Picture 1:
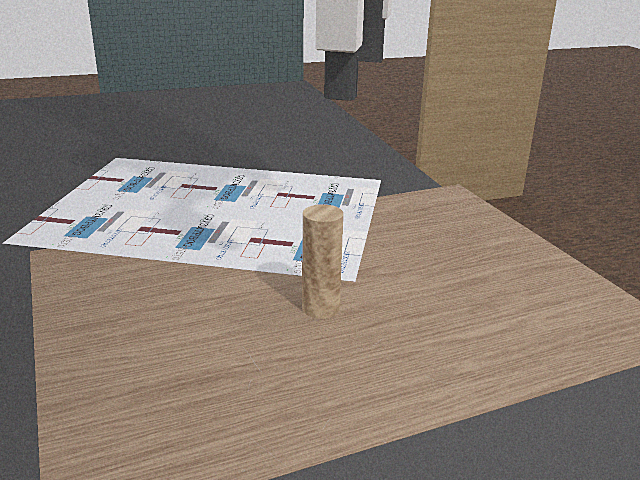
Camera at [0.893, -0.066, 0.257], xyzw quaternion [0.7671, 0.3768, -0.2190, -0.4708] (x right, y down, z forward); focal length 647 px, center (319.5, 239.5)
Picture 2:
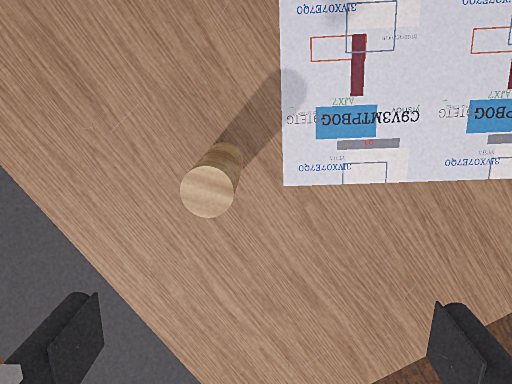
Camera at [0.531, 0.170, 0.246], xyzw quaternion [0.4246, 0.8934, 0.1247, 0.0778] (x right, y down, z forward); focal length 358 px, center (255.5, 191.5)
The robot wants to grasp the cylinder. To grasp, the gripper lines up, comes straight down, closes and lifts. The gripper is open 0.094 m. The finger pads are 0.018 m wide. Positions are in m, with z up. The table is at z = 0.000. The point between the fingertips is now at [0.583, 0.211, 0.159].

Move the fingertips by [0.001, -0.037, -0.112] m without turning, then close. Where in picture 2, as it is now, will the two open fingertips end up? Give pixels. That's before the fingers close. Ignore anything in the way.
[132, 161] and [296, 163]

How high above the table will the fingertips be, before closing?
0.046 m

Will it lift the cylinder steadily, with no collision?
Yes.

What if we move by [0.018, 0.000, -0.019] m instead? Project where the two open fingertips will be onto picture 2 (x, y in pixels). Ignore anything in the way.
[99, 318] and [368, 326]

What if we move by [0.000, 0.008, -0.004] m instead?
[128, 324] and [442, 333]
